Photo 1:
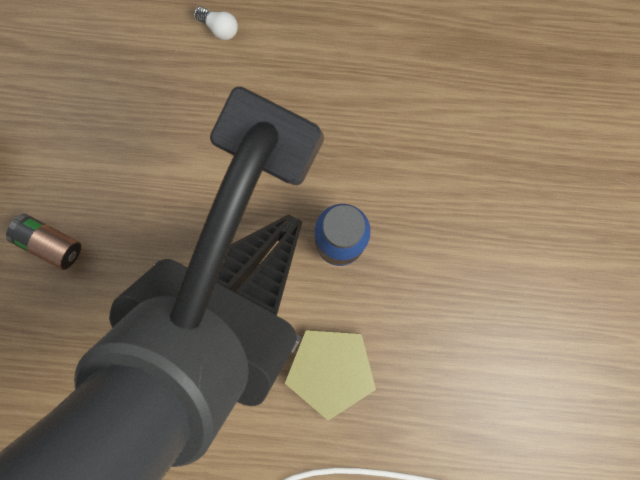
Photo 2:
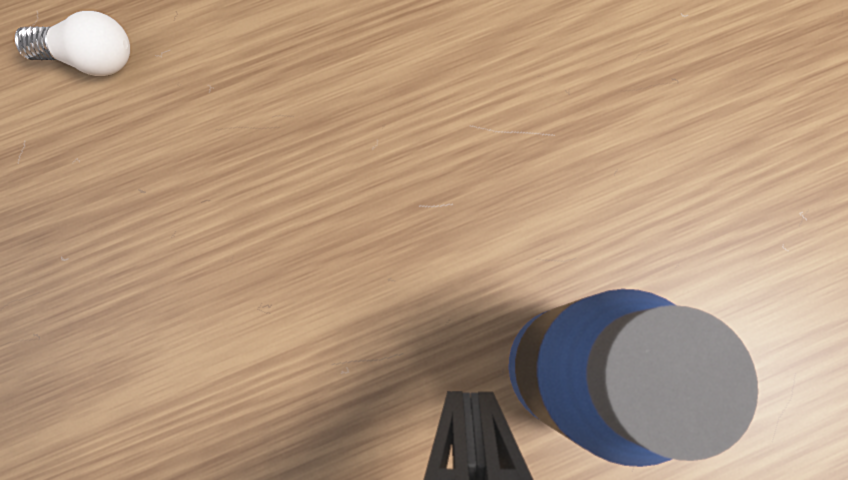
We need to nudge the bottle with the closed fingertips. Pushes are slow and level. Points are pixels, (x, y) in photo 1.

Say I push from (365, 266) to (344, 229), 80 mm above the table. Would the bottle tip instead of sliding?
Yes.
